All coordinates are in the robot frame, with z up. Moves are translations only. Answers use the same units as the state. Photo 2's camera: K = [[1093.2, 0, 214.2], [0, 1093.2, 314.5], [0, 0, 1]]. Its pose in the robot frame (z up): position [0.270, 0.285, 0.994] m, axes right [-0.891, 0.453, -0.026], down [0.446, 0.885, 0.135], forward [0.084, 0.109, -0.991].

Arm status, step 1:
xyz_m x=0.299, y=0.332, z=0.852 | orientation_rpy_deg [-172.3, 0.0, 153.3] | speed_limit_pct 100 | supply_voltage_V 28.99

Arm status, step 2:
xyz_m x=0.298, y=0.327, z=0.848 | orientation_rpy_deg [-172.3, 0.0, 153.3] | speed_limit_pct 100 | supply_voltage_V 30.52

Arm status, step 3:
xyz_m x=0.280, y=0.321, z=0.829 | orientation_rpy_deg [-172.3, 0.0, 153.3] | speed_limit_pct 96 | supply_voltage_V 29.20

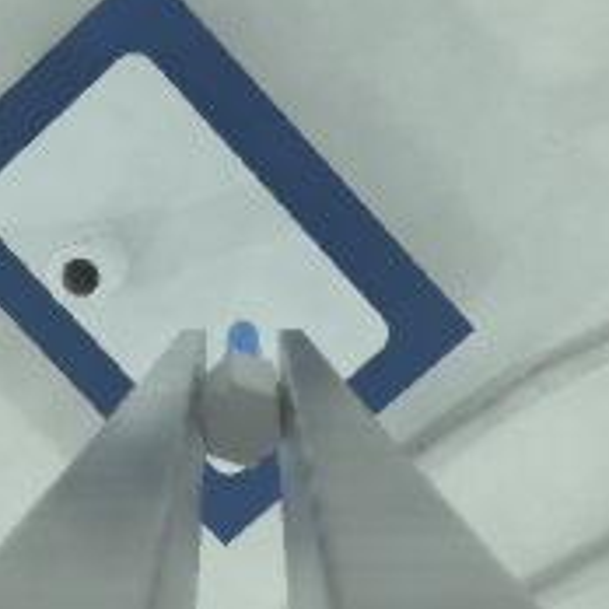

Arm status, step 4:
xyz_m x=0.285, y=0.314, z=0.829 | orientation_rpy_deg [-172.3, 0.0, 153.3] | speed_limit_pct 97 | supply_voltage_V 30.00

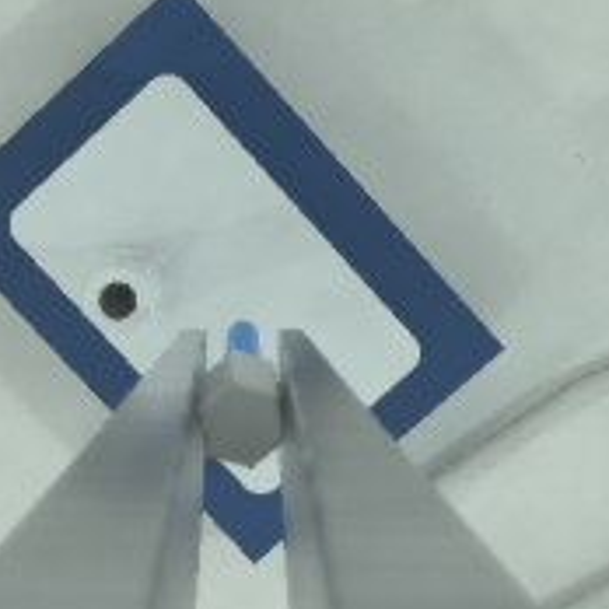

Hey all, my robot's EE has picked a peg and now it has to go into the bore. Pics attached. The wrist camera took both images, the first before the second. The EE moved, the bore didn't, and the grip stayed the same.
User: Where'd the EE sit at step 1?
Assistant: x=0.299, y=0.332, z=0.852
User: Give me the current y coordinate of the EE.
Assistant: 0.314 m
